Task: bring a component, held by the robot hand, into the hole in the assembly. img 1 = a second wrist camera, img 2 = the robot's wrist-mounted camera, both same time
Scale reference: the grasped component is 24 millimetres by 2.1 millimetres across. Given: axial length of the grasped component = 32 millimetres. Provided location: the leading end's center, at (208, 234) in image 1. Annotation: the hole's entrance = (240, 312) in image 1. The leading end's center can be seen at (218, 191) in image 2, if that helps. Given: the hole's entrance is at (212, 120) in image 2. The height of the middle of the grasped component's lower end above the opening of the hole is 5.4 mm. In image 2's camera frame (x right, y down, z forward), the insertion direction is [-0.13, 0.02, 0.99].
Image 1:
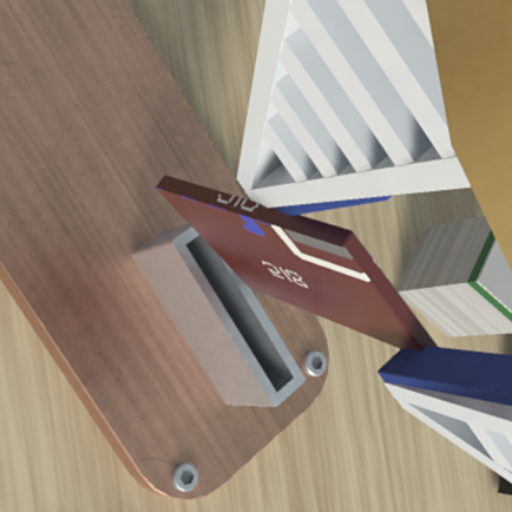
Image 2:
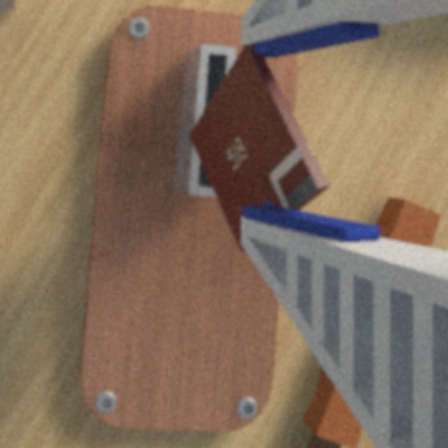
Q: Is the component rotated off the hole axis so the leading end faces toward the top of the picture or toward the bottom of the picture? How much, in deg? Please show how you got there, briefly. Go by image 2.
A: Leading end at (218, 191)
30 mm back along its center line: (280, 118)
If it were straight, that would be at (275, 205)
The difference has a component of 86.6 px toward the top of the picture
At about 7.03 px/mm, that's 86.6 / 7.03 = 12.3 mm
Its rear end leans asin(12.3 / 30) = 24° that way, so its leading end points toward the bottom of the picture
Final answer: 24 deg down

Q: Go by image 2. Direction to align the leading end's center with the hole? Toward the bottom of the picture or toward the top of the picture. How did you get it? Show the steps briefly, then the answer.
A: Leading end at (218, 191), hole at (212, 120)
Gap along the axis ≈ 5.4 mm
Pushed straight in, it lands at (211, 189)
Its miss has a component of 68.5 px toward the bottom of the picture
Scale that way ≈ 5.24 px/mm
Offset = 68.5 / 5.24 = 13.1 mm
Final answer: up

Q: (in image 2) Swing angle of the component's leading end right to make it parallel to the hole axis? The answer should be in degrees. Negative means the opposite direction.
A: 3

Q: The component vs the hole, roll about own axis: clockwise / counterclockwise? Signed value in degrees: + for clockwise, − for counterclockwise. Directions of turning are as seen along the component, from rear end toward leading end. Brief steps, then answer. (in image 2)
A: Across its leading end, its midline runs from (193, 134) to (245, 252)
Matched to the hole, that would run from (216, 132) to (221, 255)
So it's rolled about 22° counterclockwise
Final answer: -22

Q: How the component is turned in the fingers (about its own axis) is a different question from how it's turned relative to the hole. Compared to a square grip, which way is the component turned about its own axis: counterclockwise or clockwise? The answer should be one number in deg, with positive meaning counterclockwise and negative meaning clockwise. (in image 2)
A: 16
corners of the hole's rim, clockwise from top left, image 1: (185, 244), (204, 231), (294, 377), (276, 392)
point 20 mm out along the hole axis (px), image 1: (324, 301)
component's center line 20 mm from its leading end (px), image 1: (315, 272)
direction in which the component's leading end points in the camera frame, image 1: [-0.60, -0.27, 0.75]
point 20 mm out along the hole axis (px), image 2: (244, 116)
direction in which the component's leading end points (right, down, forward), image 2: [-0.18, 0.43, 0.89]
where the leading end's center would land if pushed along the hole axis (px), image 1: (189, 239)
